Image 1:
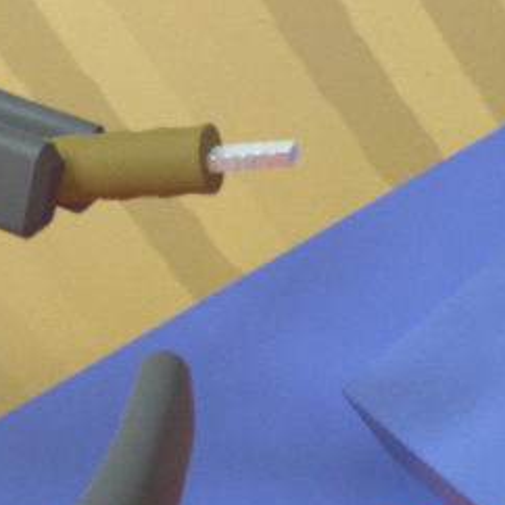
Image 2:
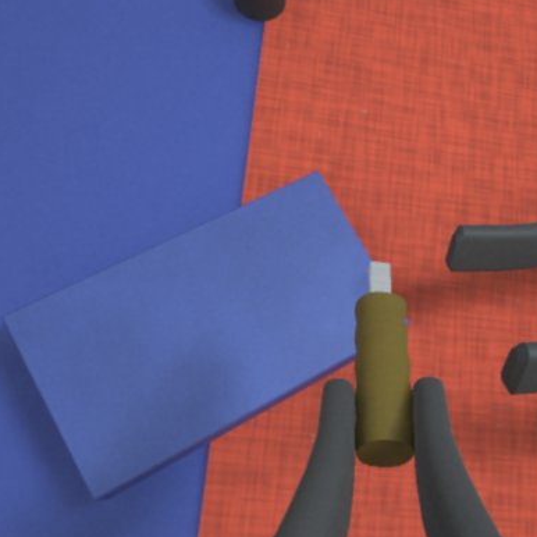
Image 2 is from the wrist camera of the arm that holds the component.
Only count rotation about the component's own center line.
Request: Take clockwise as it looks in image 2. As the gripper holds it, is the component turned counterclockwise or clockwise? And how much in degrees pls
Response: 13° clockwise

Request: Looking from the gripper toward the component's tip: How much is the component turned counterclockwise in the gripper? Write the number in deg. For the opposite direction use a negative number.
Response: -13

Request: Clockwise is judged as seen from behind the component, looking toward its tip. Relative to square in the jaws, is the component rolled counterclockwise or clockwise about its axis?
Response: clockwise
